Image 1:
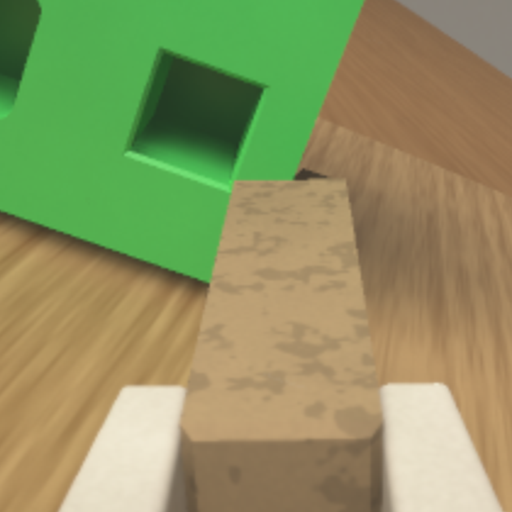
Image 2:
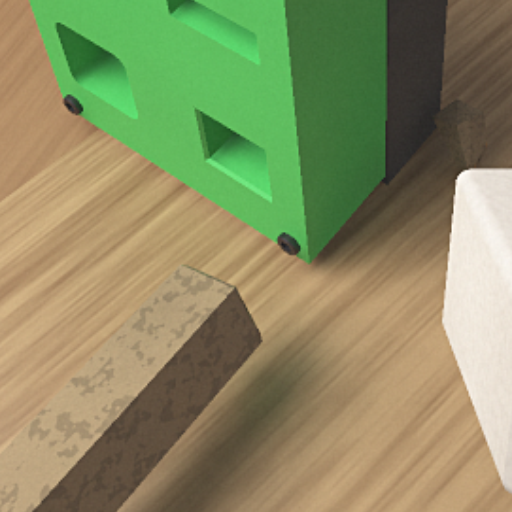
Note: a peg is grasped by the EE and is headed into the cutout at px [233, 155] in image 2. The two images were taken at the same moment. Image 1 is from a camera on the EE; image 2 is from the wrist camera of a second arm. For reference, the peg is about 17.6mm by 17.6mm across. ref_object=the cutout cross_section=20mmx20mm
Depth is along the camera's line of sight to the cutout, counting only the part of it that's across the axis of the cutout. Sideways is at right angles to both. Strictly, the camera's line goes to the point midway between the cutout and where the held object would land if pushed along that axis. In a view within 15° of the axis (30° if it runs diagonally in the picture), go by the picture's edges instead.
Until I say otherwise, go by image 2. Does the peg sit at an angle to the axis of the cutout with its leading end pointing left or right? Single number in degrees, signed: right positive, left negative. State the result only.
0
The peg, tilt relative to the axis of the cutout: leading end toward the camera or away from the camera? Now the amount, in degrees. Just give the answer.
away, 1°
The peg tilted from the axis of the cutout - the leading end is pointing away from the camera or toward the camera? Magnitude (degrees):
away, 1°
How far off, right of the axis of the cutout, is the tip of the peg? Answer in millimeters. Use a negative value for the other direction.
20.9
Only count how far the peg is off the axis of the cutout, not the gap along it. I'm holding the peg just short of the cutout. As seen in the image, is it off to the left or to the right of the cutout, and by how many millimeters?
To the right, 20.9 mm
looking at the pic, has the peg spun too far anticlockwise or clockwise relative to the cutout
anticlockwise
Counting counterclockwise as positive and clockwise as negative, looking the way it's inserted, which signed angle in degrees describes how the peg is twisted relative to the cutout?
21°
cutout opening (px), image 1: (195,120)
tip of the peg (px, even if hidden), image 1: (290,230)
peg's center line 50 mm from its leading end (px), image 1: (287,365)
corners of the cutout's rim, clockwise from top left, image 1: (162,52), (264,89), (228,187), (128,152)
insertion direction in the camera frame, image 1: [-0.07, -0.38, 0.92]
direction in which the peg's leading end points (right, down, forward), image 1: [-0.08, -0.37, 0.93]
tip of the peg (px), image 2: (224,299)
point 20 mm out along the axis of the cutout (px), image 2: (178,212)
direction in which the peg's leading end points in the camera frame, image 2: [0.63, -0.61, 0.48]
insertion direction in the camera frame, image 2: [0.63, -0.63, 0.47]
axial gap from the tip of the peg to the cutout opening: 29.3 mm
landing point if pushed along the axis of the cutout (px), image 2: (304,209)
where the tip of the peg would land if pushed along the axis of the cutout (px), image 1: (293,179)
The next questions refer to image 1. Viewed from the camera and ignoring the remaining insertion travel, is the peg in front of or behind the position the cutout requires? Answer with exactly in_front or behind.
behind
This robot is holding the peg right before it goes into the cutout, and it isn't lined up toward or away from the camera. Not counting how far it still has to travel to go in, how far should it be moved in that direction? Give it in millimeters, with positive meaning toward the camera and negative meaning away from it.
+6.6 mm
